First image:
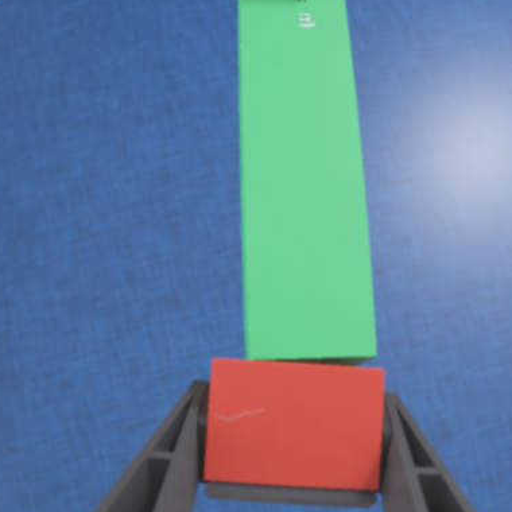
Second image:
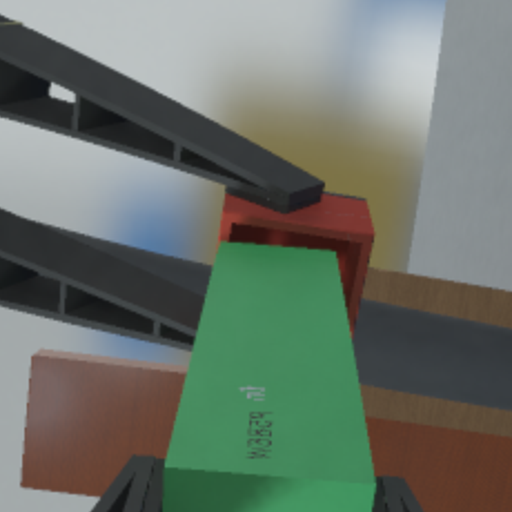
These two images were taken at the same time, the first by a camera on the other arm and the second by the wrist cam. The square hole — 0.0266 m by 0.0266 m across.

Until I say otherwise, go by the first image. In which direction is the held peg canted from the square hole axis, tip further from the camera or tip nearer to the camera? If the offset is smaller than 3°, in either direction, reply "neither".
neither
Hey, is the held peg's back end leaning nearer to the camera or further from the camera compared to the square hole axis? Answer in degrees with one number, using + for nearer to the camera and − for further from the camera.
+1
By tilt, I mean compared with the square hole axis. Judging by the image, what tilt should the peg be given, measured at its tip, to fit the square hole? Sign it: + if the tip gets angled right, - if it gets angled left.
-6°
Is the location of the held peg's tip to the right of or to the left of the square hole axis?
Right
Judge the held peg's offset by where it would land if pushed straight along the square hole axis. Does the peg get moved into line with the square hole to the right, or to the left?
left
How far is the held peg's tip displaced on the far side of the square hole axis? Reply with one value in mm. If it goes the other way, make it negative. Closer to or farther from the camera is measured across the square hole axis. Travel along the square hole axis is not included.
-2.5
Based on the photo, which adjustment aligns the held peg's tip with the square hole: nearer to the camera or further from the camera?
Further
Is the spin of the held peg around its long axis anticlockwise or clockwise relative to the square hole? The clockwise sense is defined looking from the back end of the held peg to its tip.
Anticlockwise
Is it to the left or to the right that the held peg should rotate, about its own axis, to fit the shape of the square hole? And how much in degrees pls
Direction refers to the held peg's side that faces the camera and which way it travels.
Left, 4°
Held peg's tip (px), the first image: [305, 364]
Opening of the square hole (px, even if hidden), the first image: [296, 372]
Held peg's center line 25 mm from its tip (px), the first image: [300, 244]
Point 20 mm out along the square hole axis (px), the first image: [301, 278]
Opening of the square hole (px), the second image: [286, 292]
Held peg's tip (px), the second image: [272, 300]
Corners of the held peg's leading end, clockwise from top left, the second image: [219, 241], [335, 251], [323, 358], [212, 348]
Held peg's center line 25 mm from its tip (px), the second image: [271, 343]
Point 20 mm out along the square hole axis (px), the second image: [286, 334]
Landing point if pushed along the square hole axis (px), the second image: [272, 297]
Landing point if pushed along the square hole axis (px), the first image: [305, 371]
